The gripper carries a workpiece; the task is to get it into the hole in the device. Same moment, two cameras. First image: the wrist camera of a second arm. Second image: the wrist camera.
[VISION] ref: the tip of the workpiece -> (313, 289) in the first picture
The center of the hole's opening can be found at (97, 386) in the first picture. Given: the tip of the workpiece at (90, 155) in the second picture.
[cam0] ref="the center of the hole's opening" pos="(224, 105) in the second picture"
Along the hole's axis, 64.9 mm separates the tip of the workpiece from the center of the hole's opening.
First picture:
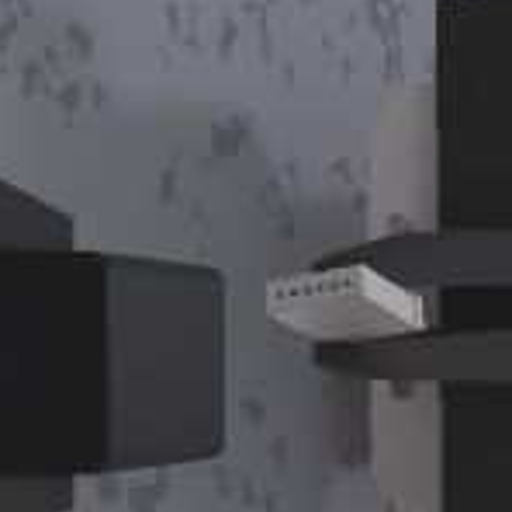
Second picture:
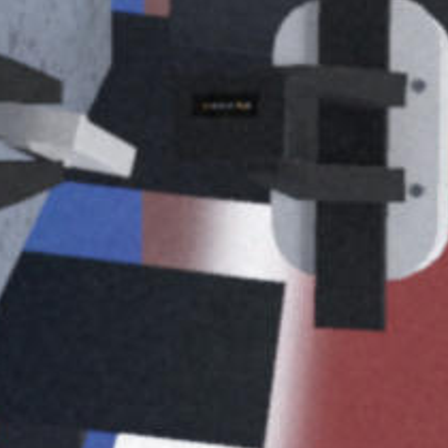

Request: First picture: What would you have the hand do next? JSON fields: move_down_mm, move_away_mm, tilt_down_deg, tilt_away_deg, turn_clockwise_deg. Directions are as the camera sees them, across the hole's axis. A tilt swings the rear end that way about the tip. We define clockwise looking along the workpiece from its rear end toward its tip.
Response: {"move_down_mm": 12.6, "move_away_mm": -0.8, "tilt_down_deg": -10, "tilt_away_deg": 3, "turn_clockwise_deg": -9}
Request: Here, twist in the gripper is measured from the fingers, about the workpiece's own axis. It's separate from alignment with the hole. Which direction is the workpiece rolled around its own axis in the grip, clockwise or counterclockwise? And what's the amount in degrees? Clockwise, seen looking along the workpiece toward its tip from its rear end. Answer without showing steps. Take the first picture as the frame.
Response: 9° clockwise
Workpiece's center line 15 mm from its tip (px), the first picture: (351, 311)
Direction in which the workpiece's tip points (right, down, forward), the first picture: [-0.31, -0.16, -0.94]
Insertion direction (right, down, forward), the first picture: [-0.28, 0.02, -0.96]
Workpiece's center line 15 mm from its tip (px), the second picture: (49, 134)
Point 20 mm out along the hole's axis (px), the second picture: (192, 98)
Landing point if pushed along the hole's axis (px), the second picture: (222, 162)
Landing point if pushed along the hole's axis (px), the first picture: (94, 263)
